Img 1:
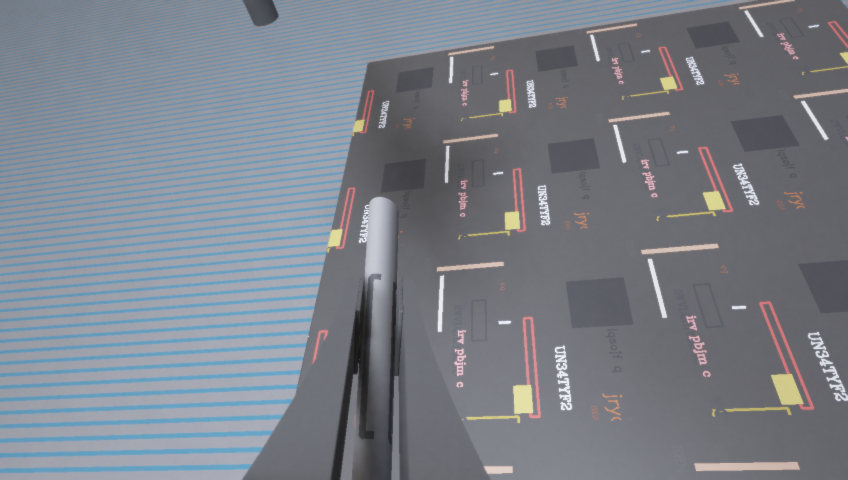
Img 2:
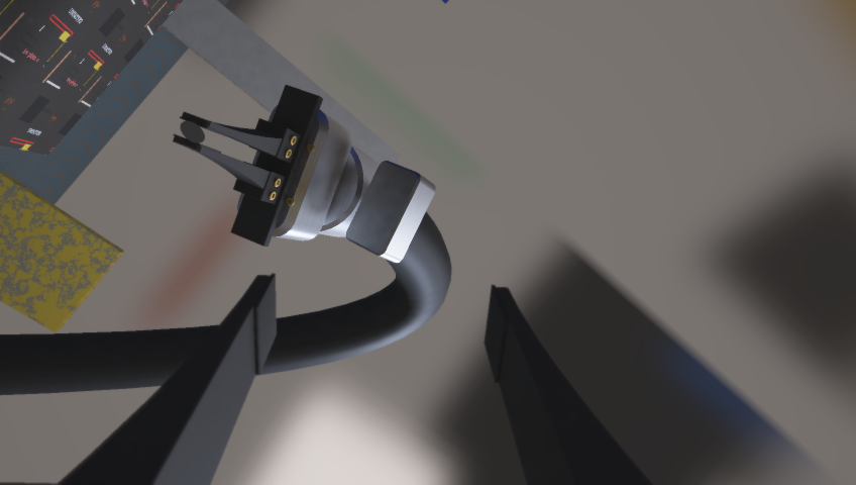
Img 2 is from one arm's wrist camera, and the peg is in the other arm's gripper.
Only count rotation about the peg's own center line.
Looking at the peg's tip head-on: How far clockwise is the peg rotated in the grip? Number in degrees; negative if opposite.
+21
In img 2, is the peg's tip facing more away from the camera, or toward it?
Toward
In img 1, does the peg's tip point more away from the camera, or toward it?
Away
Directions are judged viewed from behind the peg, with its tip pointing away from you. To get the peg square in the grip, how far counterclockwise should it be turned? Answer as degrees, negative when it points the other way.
-21
